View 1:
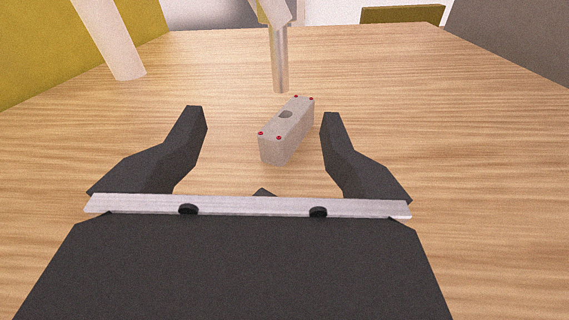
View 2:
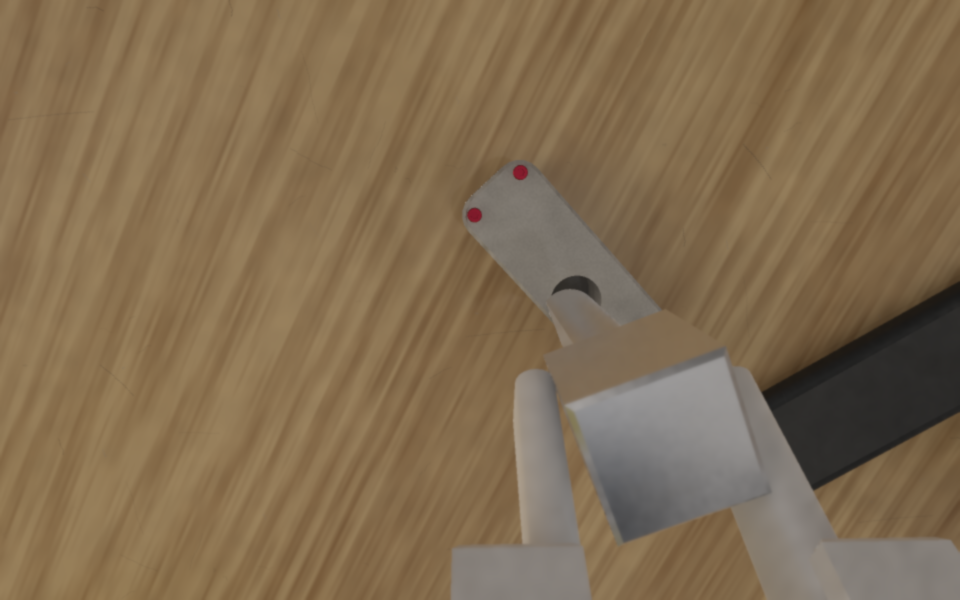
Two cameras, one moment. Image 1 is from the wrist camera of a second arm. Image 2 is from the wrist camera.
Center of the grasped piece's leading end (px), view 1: [281, 89]
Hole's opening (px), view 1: [284, 114]
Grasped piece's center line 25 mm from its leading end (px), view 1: [279, 66]
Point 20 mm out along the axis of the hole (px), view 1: [284, 98]
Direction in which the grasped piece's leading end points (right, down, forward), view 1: [0.05, 0.75, 0.66]
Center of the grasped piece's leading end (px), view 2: [569, 317]
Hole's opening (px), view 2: [576, 300]
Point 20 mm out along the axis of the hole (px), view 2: [587, 312]
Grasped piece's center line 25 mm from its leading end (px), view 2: [584, 337]
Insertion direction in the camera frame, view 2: [-0.01, -0.19, 0.98]
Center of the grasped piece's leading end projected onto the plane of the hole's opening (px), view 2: [556, 301]
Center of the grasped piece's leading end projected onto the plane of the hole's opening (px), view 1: [282, 111]
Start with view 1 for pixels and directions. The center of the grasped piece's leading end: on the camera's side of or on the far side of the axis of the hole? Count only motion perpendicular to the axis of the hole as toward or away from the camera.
Far side
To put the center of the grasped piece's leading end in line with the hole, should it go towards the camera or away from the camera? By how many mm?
6 mm towards
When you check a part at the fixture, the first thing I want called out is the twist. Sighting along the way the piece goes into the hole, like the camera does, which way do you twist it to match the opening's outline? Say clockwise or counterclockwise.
counterclockwise
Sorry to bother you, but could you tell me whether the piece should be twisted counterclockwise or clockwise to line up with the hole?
Counterclockwise
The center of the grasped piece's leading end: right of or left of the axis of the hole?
Left
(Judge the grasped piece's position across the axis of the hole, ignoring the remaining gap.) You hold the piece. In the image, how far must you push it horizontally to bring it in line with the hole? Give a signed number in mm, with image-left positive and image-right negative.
-3 mm
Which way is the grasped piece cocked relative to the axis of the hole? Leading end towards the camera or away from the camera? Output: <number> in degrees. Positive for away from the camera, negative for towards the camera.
0.0
